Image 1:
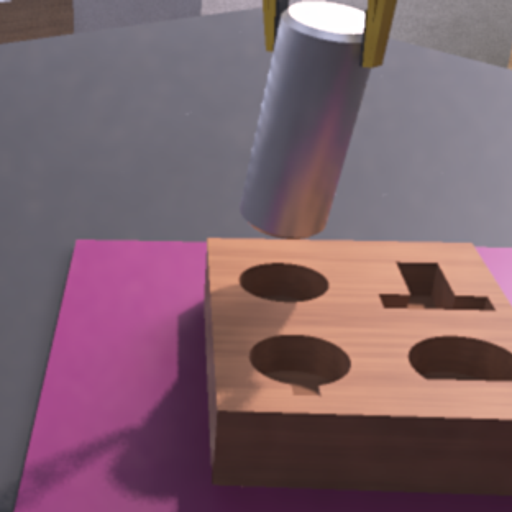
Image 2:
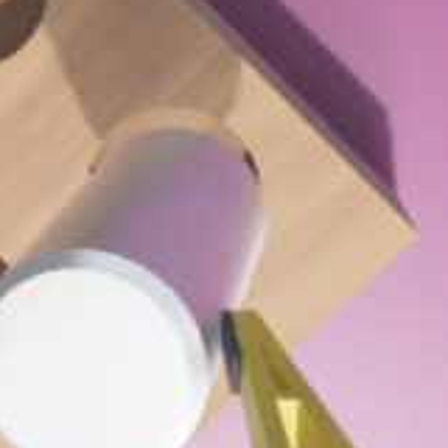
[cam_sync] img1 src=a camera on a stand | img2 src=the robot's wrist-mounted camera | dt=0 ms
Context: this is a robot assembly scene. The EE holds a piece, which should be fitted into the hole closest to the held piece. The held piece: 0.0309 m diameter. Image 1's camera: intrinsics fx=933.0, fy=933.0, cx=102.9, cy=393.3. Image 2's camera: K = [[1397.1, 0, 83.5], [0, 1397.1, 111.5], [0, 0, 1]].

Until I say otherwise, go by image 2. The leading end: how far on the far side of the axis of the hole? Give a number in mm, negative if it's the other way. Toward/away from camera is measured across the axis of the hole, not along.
-4
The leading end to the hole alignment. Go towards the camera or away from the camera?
away
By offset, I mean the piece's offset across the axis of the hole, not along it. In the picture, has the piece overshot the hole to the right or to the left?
It has overshot to the right.
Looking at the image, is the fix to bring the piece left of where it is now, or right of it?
The fix is to bring it left.
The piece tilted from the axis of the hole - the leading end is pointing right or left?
right
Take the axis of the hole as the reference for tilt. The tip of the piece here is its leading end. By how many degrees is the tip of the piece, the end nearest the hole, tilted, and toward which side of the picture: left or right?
10° to the right
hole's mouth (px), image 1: (283, 281)
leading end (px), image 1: (281, 219)
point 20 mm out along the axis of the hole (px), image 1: (289, 231)
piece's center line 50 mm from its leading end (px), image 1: (316, 82)
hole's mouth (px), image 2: (173, 192)
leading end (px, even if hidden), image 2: (177, 212)
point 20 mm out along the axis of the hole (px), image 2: (172, 223)
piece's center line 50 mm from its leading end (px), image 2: (116, 314)
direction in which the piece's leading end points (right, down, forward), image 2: [0.23, -0.22, 0.95]
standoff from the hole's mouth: 25 mm
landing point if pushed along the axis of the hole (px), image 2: (177, 173)
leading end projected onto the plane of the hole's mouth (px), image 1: (275, 284)
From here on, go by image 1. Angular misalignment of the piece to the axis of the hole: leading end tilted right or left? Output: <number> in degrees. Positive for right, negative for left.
-8
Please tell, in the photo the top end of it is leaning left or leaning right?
right
